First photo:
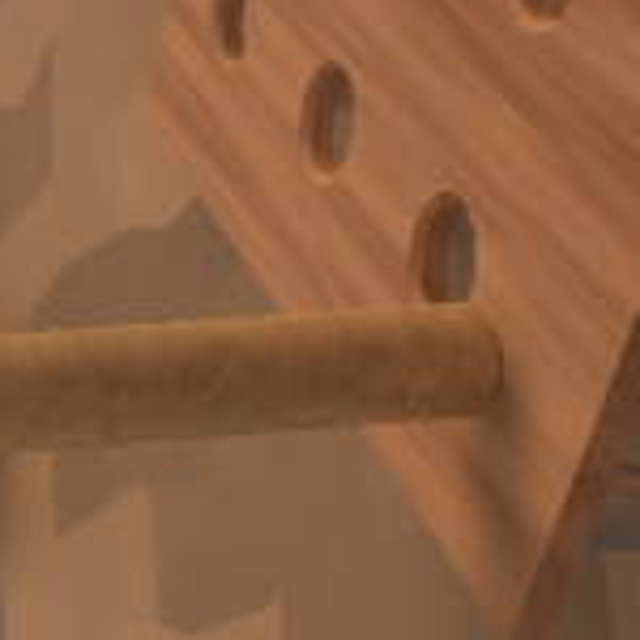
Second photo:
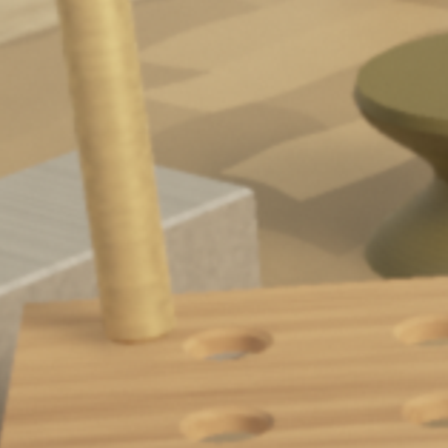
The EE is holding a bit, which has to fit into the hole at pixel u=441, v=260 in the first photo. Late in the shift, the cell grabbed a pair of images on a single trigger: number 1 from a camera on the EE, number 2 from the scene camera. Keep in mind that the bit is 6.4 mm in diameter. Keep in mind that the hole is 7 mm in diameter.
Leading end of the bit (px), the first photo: (479, 358)
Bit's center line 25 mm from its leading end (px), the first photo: (59, 390)
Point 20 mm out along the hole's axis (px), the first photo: (120, 242)
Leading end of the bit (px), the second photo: (141, 336)
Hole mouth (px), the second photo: (228, 343)
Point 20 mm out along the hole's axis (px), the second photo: (212, 132)
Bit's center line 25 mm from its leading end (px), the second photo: (102, 66)
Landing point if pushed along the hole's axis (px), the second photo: (141, 340)
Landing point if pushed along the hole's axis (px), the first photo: (486, 359)

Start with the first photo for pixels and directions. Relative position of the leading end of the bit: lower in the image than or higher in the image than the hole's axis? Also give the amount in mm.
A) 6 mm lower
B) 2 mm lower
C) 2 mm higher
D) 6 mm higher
A

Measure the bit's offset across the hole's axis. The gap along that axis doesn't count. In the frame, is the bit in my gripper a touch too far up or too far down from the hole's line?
down

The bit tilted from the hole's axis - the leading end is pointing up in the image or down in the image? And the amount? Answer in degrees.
Up, 6 deg

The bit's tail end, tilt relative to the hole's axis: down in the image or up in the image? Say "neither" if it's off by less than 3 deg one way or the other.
Down

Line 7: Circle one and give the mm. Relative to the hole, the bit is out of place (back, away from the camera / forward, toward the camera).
Forward, toward the camera, 6 mm

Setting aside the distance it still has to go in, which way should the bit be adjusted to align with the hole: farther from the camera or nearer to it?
Farther
